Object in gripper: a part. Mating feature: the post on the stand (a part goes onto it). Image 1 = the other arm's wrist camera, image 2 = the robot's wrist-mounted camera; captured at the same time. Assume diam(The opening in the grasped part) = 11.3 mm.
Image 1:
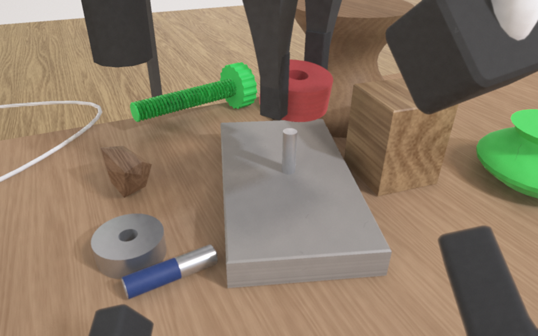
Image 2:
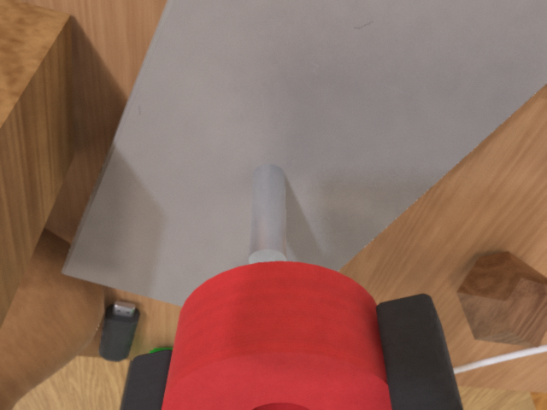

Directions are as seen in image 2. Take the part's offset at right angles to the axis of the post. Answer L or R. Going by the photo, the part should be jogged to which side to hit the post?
L
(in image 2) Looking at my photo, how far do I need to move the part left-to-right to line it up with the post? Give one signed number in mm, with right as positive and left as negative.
-2.5 mm
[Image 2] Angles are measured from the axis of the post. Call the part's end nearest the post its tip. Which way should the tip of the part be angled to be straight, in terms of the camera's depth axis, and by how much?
Toward the camera, 8°
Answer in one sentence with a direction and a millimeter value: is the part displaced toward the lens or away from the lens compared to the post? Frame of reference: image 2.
It is displaced 4.7 mm toward the lens.
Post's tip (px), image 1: (290, 131)
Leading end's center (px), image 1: (293, 103)
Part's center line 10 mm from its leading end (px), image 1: (295, 87)
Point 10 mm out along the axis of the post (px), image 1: (290, 115)
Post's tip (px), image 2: (267, 260)
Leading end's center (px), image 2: (279, 330)
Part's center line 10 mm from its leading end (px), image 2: (280, 380)
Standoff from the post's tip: 19.2 mm
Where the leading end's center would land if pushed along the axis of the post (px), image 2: (279, 247)
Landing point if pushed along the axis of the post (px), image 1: (291, 135)
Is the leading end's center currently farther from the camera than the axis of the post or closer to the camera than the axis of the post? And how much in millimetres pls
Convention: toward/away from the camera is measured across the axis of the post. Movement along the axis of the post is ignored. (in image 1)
5.2 mm closer
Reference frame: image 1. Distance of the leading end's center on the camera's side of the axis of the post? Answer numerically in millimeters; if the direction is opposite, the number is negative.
5.2
